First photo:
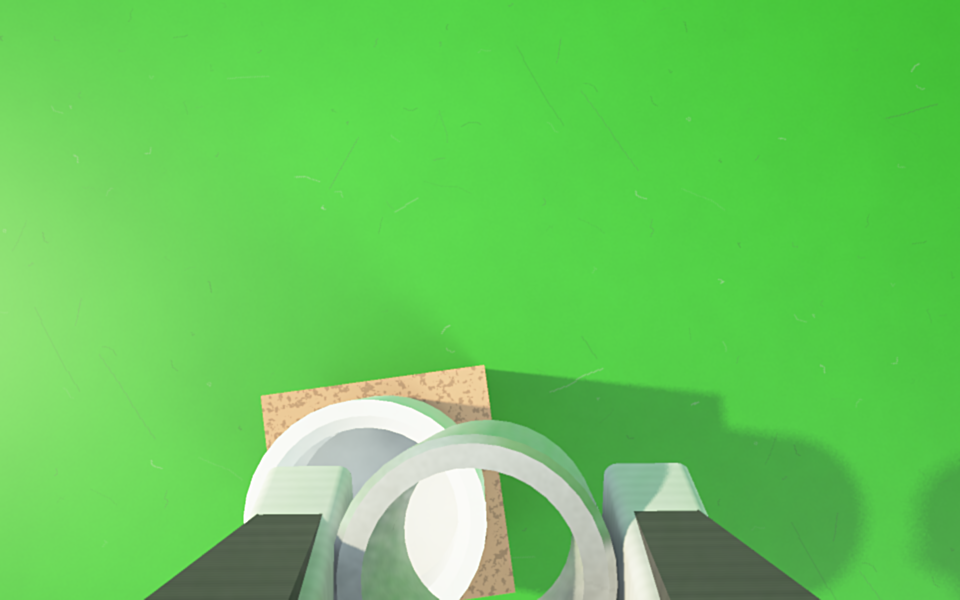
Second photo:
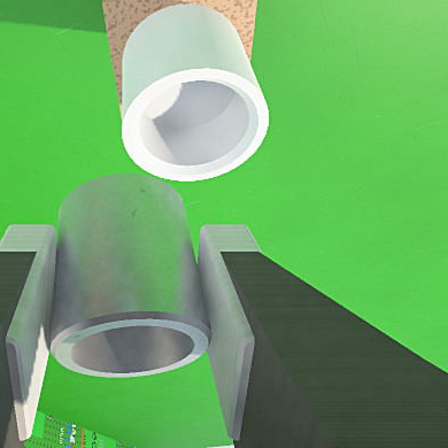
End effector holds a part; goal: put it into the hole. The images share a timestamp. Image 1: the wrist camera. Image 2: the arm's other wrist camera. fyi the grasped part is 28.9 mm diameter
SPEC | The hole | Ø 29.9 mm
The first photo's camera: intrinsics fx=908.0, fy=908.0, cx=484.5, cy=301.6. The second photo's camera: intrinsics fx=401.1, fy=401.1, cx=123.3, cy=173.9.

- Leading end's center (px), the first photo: [487, 529]
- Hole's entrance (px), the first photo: [365, 521]
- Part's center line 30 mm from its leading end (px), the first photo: [471, 580]
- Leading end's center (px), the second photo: [121, 216]
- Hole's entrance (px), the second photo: [194, 132]
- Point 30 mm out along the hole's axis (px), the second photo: [210, 221]
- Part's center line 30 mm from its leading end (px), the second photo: [132, 350]
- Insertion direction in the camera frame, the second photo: [0.00, -0.72, 0.69]
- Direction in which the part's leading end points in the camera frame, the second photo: [-0.06, -0.72, 0.69]
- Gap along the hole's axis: 26 mm
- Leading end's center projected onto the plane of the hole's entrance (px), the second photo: [122, 140]
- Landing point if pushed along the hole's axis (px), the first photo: [485, 502]

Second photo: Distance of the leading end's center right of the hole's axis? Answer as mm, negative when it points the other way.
-20

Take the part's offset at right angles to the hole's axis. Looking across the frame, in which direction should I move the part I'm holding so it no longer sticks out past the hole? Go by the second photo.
To the right.

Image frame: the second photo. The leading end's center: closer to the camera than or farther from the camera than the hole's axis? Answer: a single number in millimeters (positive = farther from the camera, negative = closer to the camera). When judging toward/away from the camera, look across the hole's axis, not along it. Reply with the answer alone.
0

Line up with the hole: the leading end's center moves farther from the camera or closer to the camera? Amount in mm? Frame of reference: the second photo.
0 mm

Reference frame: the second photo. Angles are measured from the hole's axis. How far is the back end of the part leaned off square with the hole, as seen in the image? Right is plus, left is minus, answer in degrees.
4°
